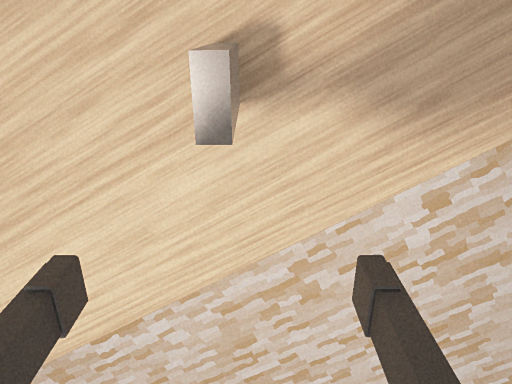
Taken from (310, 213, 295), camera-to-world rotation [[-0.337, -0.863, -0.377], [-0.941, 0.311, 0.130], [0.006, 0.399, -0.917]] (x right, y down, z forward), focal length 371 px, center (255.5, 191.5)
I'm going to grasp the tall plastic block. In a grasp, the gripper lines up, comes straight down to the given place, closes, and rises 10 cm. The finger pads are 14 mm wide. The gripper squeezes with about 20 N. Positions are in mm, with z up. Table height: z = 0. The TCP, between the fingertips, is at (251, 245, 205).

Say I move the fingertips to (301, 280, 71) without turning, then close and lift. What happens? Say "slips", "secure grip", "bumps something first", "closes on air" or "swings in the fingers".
bumps something first

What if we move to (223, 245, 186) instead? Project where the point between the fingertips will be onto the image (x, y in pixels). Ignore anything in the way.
(252, 305)

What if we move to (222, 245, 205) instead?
(252, 347)
